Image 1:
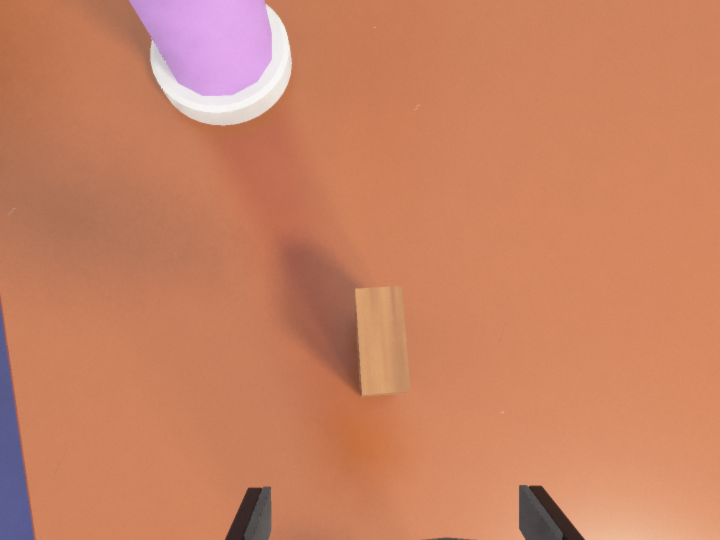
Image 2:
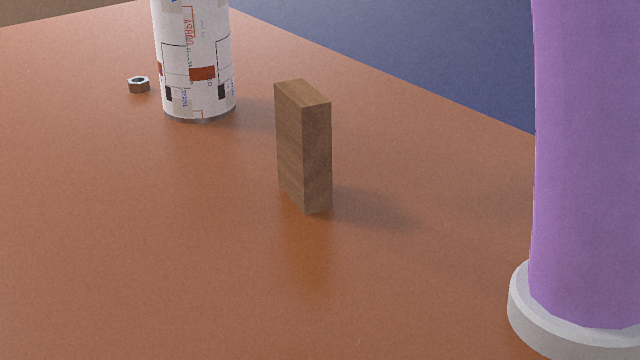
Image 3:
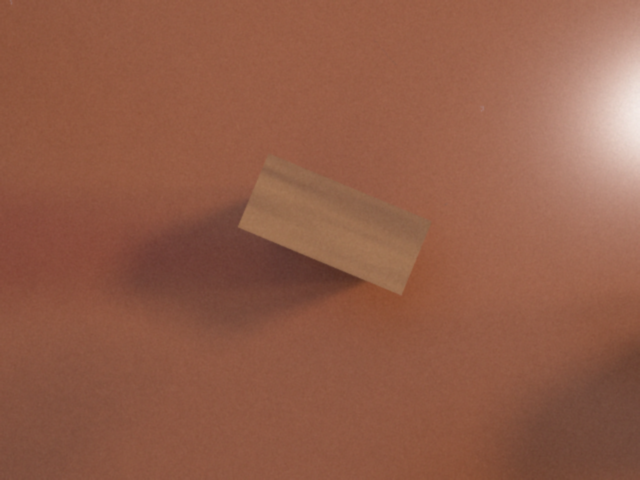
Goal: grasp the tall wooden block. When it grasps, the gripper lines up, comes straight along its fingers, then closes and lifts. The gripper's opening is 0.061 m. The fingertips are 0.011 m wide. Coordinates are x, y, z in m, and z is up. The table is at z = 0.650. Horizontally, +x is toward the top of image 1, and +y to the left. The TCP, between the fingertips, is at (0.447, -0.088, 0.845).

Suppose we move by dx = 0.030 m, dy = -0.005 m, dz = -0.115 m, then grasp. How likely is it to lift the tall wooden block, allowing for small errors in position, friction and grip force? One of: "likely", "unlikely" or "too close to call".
too close to call

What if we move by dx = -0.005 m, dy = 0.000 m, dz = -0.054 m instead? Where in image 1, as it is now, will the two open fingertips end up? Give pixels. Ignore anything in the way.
(293, 495) and (474, 494)

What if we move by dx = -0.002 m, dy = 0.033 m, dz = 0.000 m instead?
(135, 518) and (384, 516)
